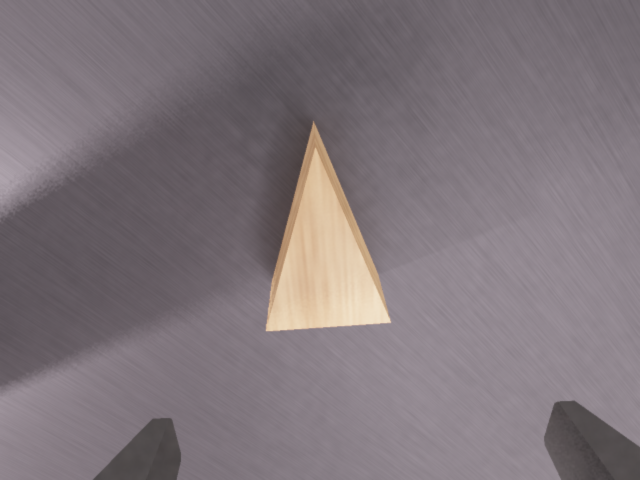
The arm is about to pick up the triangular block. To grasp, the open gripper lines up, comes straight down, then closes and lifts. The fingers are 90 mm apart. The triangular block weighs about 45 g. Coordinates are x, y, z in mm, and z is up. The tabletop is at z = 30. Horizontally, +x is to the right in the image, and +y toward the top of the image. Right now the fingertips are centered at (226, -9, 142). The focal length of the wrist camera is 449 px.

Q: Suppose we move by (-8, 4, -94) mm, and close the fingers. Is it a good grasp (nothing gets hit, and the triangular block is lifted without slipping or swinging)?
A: Yes
